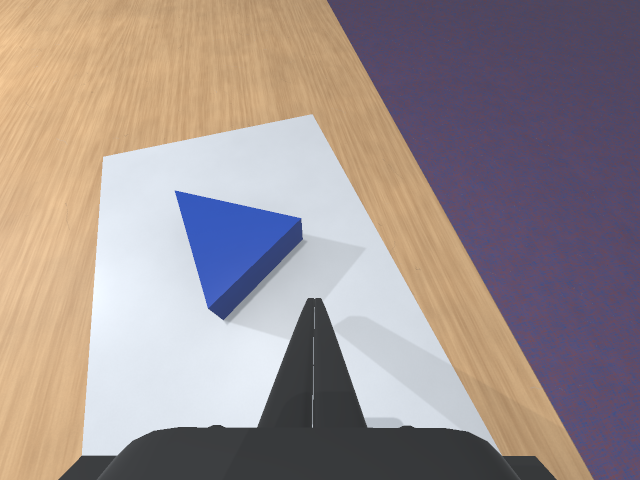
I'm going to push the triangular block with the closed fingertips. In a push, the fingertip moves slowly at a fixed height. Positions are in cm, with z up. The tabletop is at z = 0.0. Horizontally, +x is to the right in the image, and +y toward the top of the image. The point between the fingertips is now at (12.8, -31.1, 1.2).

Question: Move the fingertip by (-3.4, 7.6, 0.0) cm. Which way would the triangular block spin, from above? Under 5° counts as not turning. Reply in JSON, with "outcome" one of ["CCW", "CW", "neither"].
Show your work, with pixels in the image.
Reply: The push goes from (314, 307) to (270, 207).
In the image, it goes mostly up.
The center of mass is at (233, 244).
The push's line passes right of the center of mass.
Pushing up, right of the center of mass, turns it counterclockwise.
Answer: {"outcome": "CCW"}
